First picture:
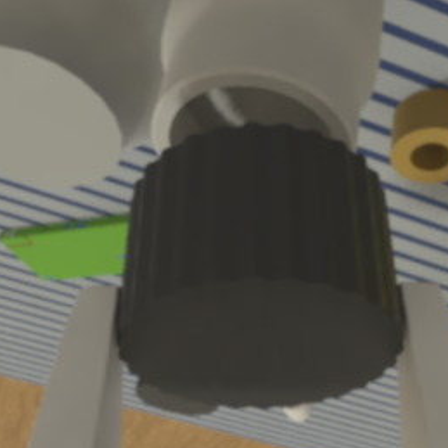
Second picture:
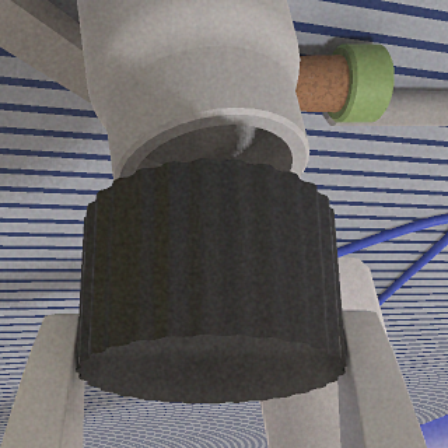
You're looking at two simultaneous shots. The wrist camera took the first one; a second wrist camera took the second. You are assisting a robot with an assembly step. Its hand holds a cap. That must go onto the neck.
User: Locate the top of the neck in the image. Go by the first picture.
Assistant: (252, 151)

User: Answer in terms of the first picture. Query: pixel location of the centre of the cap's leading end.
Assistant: (257, 214)

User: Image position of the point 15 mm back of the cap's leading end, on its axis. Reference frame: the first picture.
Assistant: (258, 293)

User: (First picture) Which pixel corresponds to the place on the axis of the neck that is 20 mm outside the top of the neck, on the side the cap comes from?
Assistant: (233, 249)

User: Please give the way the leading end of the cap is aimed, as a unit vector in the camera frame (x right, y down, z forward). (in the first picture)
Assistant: [0.00, -0.86, 0.50]

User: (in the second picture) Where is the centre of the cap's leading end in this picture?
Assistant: (208, 228)

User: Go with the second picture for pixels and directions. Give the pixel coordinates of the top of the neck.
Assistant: (212, 177)

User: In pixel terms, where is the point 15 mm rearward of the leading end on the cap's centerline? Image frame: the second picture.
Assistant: (209, 312)

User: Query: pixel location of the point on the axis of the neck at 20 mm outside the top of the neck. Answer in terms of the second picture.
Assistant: (232, 279)

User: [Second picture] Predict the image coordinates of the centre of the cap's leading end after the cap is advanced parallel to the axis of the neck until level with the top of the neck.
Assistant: (198, 171)

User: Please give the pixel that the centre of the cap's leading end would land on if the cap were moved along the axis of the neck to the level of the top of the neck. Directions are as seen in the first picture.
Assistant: (267, 162)

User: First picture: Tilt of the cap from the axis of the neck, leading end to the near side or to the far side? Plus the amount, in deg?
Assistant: 2° to the far side

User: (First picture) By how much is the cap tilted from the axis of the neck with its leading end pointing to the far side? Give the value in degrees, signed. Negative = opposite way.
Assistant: 2

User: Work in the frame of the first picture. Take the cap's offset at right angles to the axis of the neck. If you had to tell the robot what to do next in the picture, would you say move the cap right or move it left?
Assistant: I'd say move it left.

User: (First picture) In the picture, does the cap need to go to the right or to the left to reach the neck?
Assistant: It needs to go to the left.

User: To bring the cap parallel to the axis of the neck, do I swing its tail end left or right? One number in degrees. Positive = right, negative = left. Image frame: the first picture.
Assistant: -8

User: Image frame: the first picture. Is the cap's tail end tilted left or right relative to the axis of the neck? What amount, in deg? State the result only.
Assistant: 8° right

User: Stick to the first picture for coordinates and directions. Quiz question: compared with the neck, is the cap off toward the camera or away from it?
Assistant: Away from it
